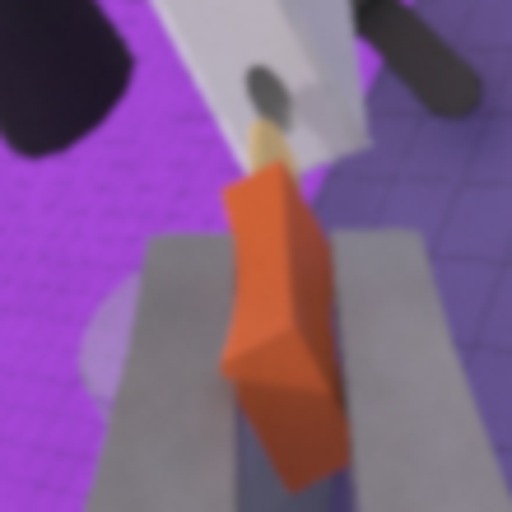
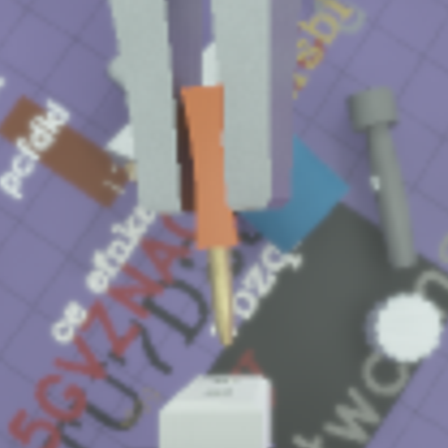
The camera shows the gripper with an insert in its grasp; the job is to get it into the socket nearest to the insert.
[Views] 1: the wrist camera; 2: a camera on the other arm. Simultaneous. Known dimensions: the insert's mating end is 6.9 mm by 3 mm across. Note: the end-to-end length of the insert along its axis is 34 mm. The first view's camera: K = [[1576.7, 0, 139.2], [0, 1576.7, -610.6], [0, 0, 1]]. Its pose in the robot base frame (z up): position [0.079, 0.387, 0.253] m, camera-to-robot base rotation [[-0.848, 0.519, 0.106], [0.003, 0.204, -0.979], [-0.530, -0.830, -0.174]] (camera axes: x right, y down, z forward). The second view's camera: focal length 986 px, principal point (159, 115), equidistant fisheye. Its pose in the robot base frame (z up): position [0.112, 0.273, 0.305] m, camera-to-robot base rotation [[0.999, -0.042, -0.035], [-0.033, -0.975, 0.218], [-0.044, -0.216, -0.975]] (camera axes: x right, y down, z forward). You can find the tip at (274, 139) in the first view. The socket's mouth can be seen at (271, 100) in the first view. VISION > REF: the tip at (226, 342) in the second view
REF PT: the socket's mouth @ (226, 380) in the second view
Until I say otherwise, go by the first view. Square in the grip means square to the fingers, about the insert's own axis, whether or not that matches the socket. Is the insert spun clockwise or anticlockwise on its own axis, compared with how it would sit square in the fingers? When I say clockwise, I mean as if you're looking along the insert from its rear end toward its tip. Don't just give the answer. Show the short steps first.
Across its tip, its midline runs from (265, 144) to (283, 135)
Square in the fingers, that would run from (264, 140) to (284, 139)
So it's rolled about 26° anticlockwise
Answer: anticlockwise

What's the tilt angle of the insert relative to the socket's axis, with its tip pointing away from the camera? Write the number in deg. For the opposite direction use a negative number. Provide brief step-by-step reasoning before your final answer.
If it were straight, the insert would be seen about 36° from end-on
It's seen about 26° from end-on
Its rear end leans 36 - 26 = 10° nearer to the camera, so its tip points further from the camera
Answer: 10

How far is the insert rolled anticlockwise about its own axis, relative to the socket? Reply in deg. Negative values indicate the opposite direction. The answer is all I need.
3
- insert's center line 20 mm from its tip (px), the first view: (283, 279)
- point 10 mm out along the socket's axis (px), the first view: (275, 178)
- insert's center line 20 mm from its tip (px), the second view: (213, 194)
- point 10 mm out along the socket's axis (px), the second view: (226, 306)
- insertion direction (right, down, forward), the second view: [0.00, 0.98, -0.17]
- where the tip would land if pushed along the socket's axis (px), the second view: (226, 380)
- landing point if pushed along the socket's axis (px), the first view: (272, 101)

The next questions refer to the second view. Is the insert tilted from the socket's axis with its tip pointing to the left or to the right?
right
